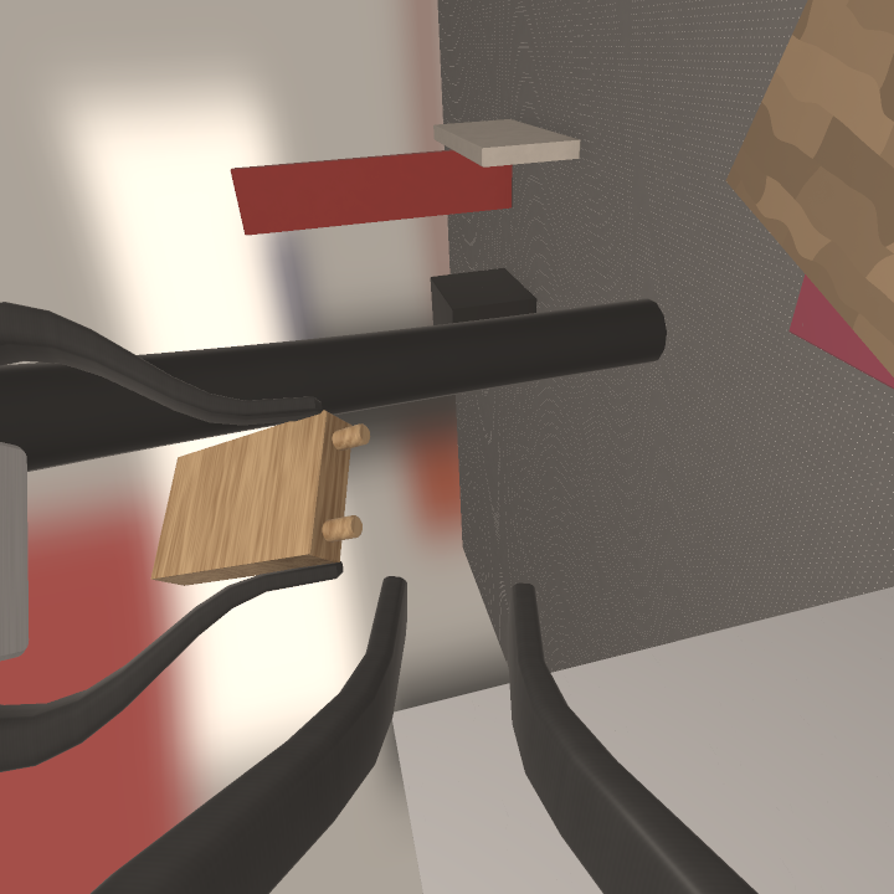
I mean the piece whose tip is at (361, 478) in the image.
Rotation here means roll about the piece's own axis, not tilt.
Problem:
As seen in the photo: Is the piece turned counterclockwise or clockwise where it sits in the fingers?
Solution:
clockwise
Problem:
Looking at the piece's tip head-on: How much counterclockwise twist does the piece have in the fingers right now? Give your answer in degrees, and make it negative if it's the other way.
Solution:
-19
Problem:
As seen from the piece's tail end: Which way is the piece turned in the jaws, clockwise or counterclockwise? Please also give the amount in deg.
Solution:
counterclockwise, 19 degrees
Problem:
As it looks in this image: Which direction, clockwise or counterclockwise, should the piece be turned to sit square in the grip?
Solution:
counterclockwise
